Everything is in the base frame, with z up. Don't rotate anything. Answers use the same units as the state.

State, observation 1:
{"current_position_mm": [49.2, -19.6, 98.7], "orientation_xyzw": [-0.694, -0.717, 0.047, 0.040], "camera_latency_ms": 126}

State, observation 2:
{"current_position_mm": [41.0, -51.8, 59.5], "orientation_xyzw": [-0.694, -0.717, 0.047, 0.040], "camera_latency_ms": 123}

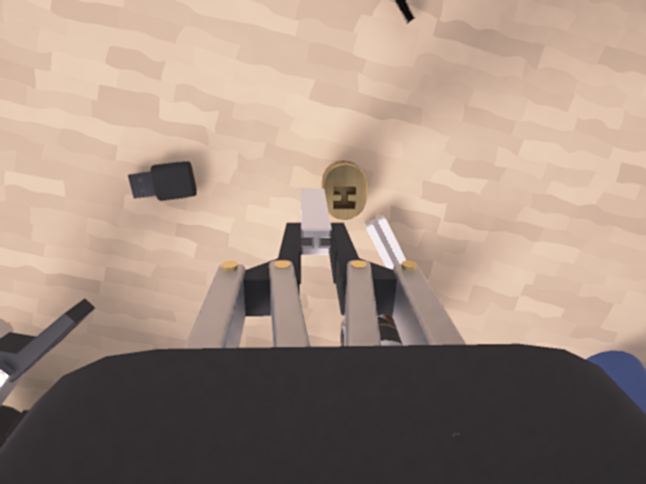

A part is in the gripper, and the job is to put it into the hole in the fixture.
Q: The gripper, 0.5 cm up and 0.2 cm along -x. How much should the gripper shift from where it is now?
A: [-2.0, 0.0, 5.0]
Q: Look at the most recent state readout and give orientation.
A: [-0.694, -0.717, 0.047, 0.040]
